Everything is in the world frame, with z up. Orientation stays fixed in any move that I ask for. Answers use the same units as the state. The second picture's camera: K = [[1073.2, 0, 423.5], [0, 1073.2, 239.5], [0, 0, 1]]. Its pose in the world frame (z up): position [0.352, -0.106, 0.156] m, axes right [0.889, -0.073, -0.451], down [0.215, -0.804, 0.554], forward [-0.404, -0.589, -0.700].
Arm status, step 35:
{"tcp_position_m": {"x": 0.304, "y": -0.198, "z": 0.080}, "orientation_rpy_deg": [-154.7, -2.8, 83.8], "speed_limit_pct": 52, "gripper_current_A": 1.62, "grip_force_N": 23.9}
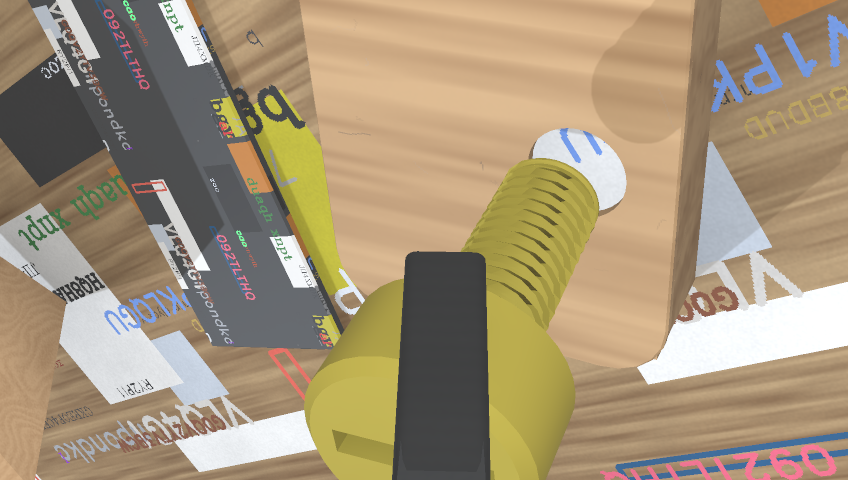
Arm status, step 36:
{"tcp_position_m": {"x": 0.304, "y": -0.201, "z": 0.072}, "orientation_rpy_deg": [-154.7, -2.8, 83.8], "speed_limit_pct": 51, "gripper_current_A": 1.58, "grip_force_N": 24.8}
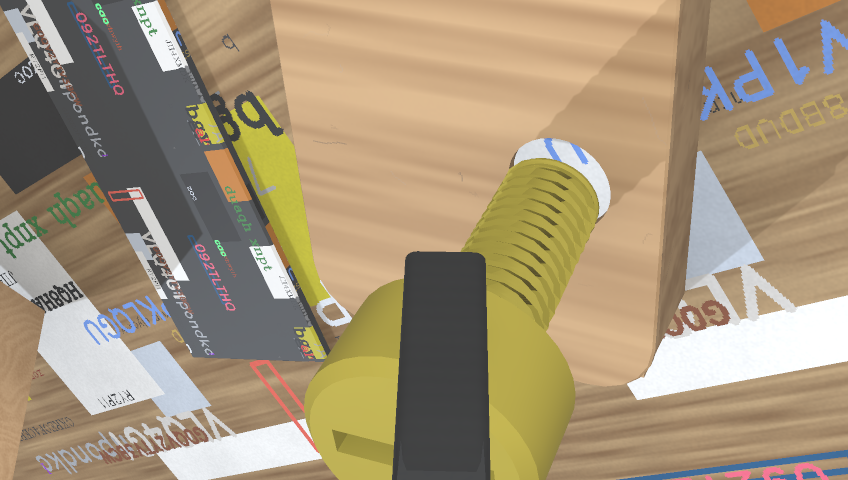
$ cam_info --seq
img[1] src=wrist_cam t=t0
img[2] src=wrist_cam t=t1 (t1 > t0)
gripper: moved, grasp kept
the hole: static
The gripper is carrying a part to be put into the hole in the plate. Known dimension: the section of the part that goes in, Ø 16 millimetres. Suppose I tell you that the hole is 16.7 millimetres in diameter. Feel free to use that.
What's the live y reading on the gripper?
-0.201
